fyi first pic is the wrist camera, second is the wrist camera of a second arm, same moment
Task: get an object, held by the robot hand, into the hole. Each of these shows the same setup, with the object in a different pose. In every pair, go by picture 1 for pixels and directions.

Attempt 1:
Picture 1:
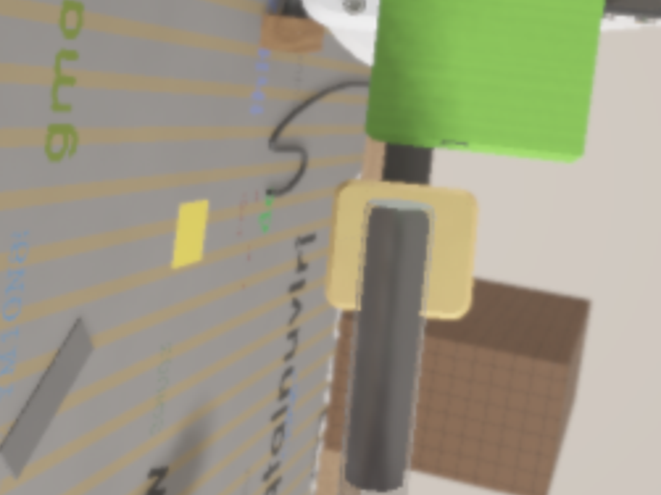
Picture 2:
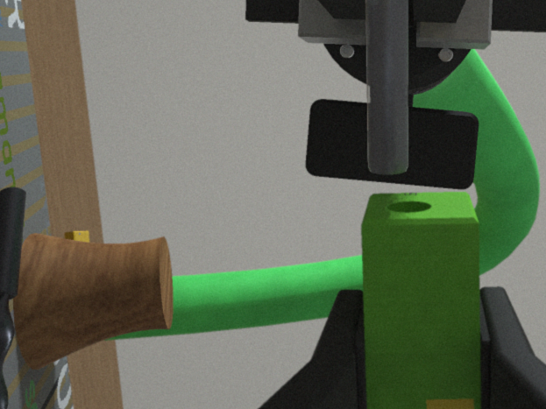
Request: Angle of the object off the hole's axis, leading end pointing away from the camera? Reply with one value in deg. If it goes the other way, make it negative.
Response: -2
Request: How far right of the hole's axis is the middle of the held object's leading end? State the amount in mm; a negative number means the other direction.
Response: -4.1
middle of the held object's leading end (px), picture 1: (400, 204)
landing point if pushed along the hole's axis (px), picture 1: (408, 138)

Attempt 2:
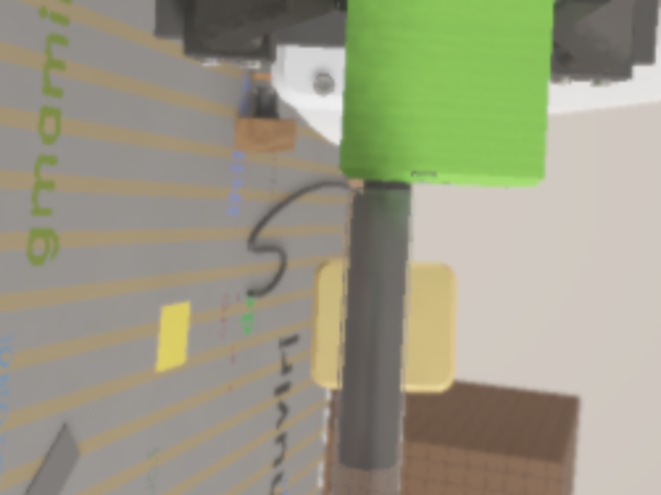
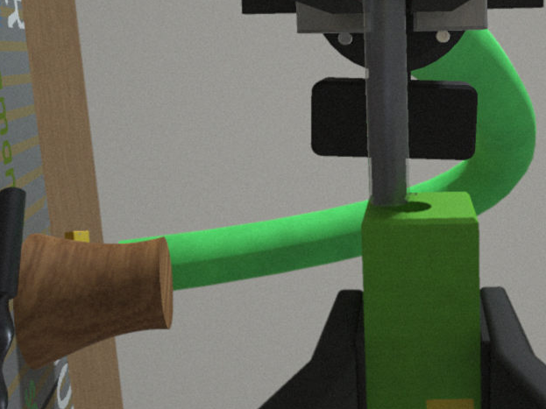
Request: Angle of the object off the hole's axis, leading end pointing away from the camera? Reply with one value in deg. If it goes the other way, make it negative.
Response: 0
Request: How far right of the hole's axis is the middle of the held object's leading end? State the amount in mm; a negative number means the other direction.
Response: -4.0
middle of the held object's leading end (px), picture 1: (381, 188)
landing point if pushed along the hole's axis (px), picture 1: (382, 180)

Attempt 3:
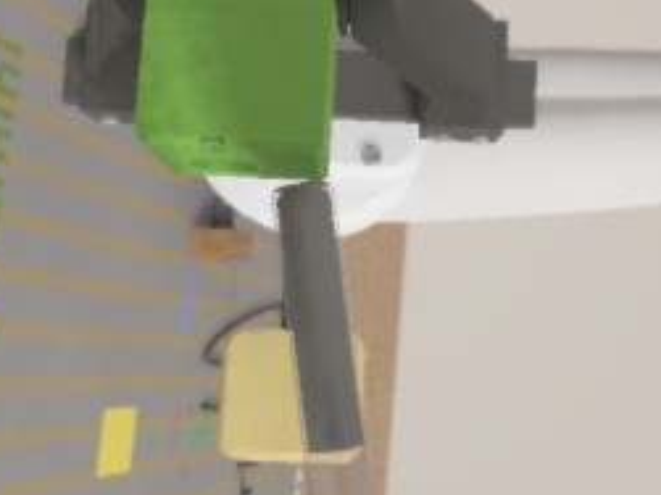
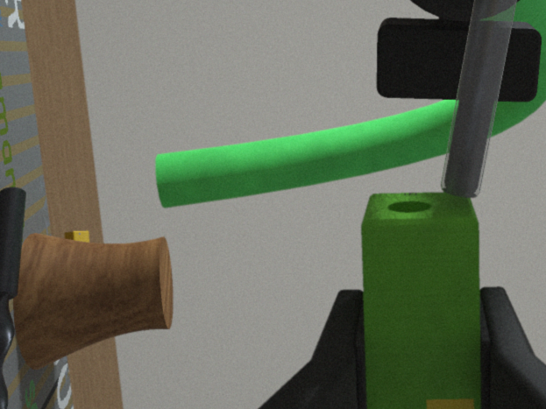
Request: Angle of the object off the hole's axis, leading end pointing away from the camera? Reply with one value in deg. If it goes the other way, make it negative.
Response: 1
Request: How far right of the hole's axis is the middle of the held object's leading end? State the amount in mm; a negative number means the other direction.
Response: 10.1
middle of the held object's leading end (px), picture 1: (301, 187)
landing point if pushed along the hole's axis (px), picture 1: (303, 168)

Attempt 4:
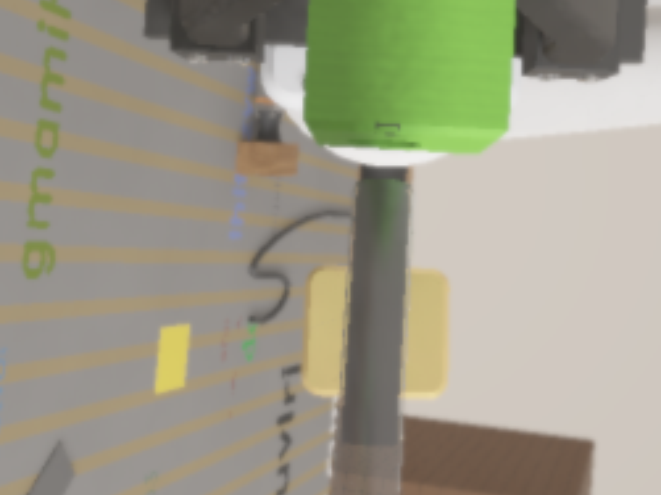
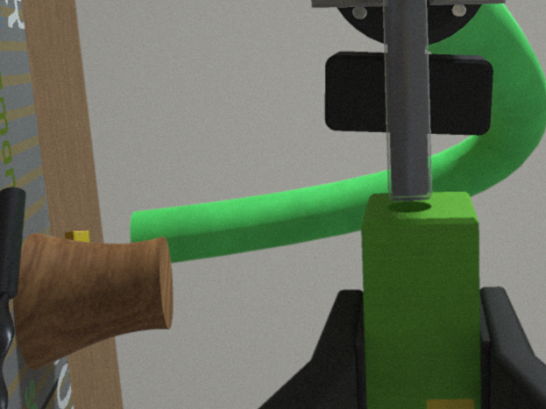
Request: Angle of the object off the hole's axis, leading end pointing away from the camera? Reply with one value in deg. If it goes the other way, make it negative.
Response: 9
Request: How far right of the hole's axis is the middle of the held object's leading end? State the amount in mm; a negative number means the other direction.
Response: 0.3
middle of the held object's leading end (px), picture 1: (383, 184)
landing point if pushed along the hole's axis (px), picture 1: (385, 151)

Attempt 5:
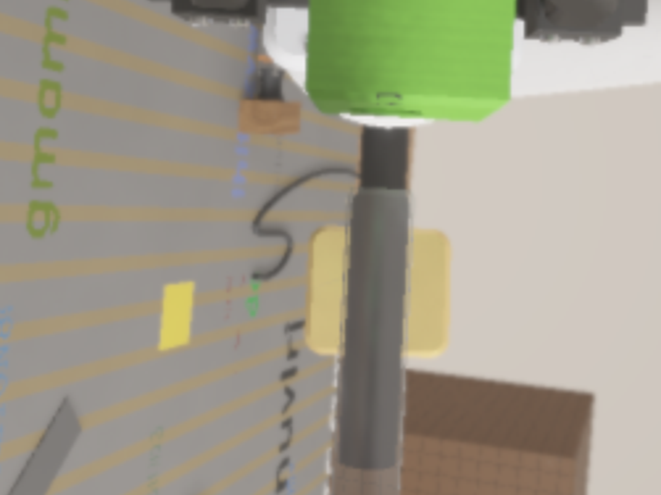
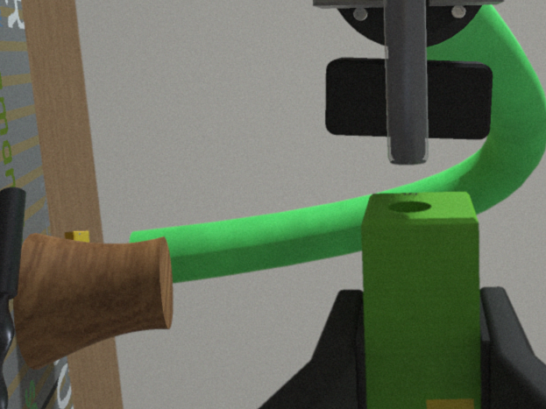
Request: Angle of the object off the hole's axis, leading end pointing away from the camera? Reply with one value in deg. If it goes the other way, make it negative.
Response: 0
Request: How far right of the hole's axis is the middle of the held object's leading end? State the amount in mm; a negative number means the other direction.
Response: 0.0
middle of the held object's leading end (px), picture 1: (381, 188)
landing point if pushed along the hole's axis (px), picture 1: (385, 111)

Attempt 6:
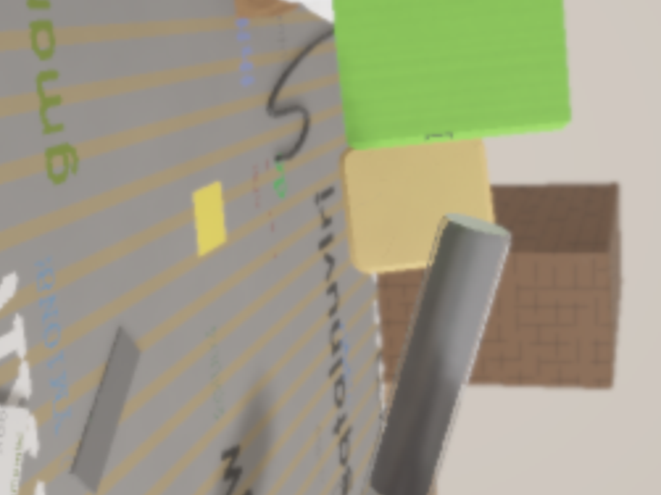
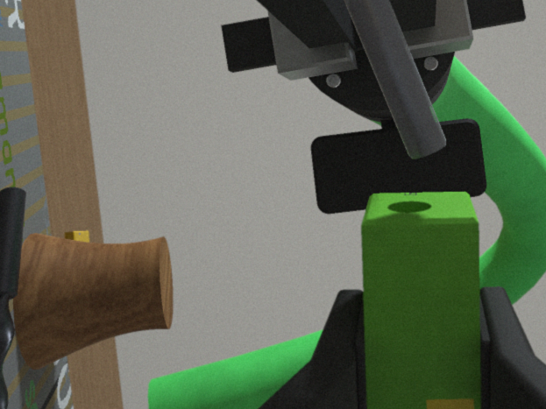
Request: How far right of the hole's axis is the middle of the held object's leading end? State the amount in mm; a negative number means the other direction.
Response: 4.3
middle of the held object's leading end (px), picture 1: (477, 223)
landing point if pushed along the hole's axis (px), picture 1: (468, 125)
